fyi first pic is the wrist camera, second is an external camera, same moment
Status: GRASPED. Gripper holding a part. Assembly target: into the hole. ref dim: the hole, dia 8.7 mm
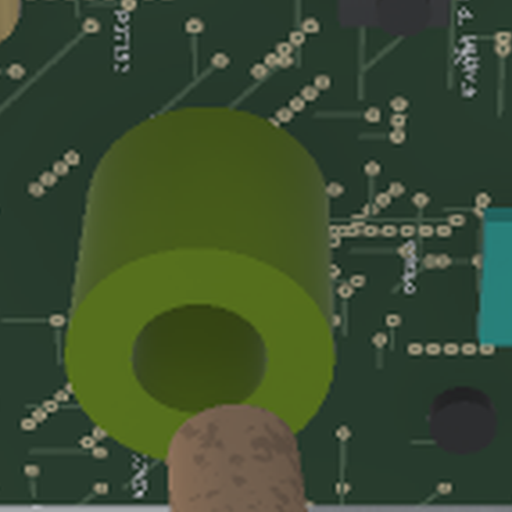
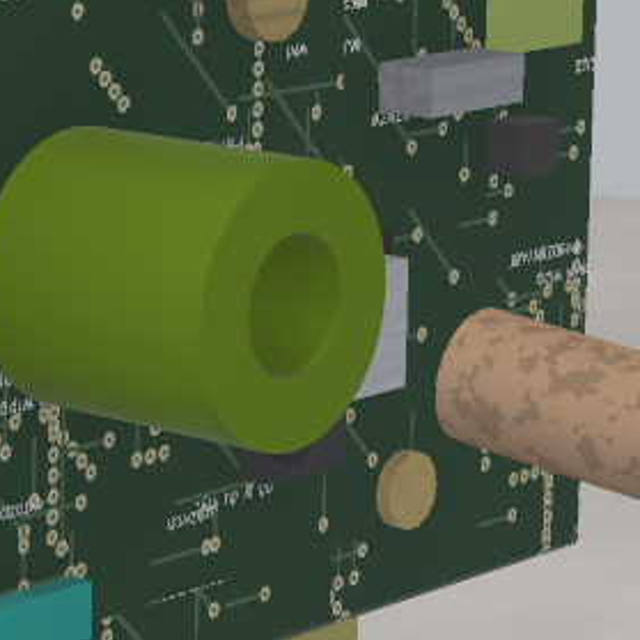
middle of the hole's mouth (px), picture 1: (199, 359)
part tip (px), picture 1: (232, 456)
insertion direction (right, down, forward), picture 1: [0.00, -0.45, 0.89]
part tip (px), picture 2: (476, 374)
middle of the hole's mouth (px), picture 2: (295, 306)
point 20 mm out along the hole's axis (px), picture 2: (593, 362)
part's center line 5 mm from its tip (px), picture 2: (552, 397)
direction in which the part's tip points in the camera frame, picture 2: [-0.68, -0.21, 0.70]
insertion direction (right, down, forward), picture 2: [-0.68, -0.11, 0.72]
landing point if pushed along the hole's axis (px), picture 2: (314, 342)
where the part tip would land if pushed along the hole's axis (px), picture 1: (236, 336)
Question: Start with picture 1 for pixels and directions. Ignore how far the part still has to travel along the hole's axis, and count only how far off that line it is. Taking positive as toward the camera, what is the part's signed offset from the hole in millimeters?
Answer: +1.9 mm
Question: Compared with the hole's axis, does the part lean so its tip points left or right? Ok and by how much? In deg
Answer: left, 6 degrees
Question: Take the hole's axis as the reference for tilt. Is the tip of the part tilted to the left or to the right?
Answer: The tip is tilted to the left.
